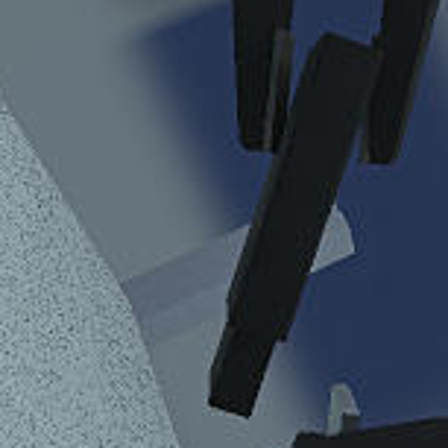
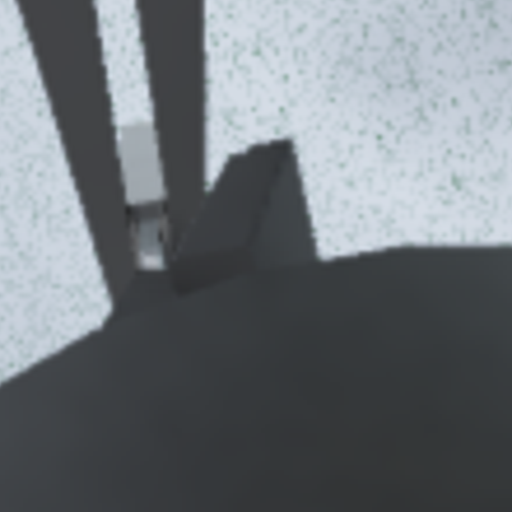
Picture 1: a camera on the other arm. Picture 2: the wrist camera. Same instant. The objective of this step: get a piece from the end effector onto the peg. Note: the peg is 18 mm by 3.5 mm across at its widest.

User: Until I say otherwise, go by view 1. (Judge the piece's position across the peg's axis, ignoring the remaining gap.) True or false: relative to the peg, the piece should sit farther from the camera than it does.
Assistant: True
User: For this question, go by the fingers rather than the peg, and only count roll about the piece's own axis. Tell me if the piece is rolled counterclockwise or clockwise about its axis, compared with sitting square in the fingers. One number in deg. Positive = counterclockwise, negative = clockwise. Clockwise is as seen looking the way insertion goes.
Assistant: 18
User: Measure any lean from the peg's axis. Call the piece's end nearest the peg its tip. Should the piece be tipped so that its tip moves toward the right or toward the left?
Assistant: Its tip should move toward the right.
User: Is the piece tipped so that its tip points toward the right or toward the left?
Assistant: Its tip points toward the left.
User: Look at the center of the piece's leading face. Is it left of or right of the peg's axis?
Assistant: Left
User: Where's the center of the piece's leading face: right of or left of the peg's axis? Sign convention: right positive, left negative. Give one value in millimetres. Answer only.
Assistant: -22.8
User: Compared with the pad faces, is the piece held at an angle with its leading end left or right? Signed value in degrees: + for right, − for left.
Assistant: -12
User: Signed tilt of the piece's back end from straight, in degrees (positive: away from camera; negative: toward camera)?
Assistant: +3°
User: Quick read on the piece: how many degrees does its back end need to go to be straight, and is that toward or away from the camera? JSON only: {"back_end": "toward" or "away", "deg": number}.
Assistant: {"back_end": "toward", "deg": 3}
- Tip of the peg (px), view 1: [345, 395]
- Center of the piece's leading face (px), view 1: [227, 395]
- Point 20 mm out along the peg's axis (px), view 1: [357, 299]
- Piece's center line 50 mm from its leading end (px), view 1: [314, 139]
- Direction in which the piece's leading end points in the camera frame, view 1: [-0.32, 0.94, 0.09]
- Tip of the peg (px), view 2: [160, 302]
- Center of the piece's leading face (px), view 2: [285, 203]
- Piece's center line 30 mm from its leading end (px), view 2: [265, 260]
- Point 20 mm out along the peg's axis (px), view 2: [163, 338]
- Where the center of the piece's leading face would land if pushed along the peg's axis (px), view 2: [283, 200]
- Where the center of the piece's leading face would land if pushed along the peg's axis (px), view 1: [226, 405]
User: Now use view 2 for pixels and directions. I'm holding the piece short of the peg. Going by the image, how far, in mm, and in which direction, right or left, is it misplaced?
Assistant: 21.2 mm, right
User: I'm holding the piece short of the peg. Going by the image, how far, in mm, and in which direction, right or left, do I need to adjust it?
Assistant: 21.2 mm, left
